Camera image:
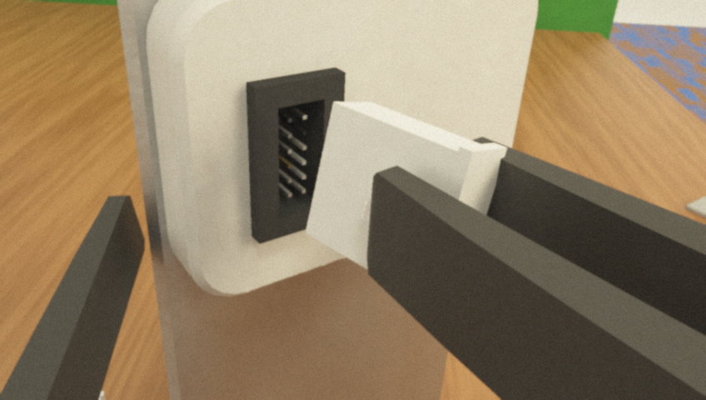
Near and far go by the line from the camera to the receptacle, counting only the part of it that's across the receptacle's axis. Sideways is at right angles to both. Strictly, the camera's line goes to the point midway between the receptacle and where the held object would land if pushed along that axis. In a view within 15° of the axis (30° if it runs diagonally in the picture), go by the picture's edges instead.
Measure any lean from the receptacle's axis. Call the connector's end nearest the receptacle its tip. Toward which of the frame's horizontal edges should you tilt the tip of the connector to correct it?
Toward the top edge
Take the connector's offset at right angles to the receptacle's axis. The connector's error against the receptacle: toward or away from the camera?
Toward
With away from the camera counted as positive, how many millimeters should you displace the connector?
6.3 mm
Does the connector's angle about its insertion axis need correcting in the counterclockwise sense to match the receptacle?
Yes.
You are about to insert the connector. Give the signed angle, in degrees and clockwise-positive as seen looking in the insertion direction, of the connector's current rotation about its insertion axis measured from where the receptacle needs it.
+14°
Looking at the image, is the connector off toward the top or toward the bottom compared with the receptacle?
It's off toward the top of the image.
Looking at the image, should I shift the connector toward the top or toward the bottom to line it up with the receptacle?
Shift it toward the bottom of the image.
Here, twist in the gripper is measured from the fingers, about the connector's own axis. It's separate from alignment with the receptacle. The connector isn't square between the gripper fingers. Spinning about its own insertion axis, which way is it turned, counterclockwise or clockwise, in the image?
clockwise
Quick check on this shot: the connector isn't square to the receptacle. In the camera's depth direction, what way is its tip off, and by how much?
Toward the camera, 9°
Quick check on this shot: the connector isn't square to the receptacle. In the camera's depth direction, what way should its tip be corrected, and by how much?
Away from the camera, 9°
